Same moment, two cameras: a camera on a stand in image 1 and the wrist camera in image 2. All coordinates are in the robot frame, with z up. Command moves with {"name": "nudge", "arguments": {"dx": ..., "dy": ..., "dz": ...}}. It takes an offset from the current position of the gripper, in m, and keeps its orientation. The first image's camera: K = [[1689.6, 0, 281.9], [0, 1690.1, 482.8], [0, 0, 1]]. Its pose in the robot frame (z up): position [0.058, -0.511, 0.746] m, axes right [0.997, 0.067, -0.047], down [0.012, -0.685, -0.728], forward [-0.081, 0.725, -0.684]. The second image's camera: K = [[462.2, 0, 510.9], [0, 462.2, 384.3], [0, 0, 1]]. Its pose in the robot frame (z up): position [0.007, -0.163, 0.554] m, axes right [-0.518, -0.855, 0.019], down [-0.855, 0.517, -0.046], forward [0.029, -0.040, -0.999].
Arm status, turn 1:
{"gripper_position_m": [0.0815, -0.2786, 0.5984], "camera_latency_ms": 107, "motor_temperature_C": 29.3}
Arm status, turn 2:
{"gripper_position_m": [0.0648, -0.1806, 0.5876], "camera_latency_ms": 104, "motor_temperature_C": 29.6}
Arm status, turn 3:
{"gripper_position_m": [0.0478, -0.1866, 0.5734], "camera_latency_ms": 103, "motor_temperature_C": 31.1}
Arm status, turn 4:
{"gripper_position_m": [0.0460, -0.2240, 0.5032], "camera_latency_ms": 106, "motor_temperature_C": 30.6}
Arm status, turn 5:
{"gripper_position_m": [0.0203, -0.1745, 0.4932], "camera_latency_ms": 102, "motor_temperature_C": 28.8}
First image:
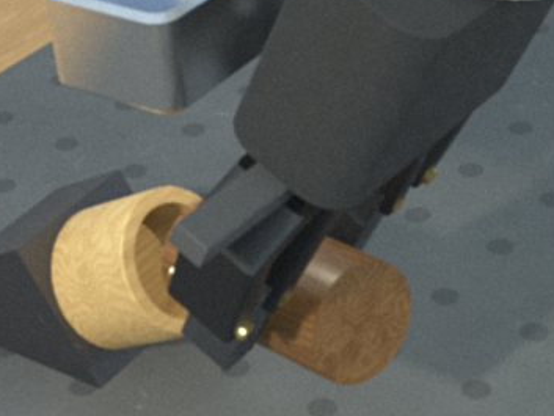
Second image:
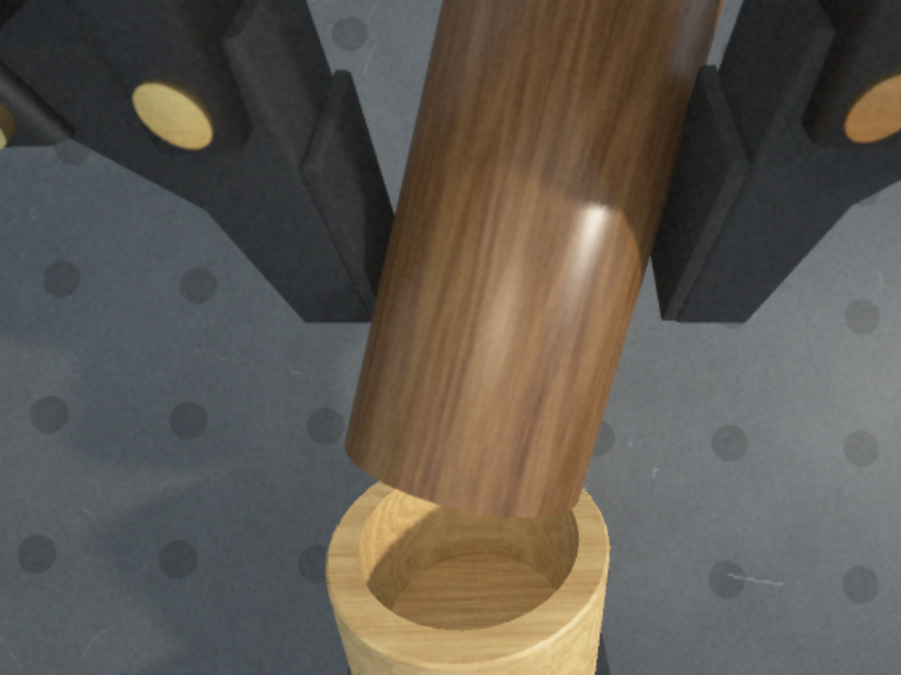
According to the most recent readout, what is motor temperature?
28.8 C

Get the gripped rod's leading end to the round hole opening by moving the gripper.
{"name": "nudge", "arguments": {"dx": -0.0090, "dy": 0.0052, "dz": -0.0060}}

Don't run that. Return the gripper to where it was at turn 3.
{"name": "nudge", "arguments": {"dx": 0.0275, "dy": -0.0121, "dz": 0.0802}}
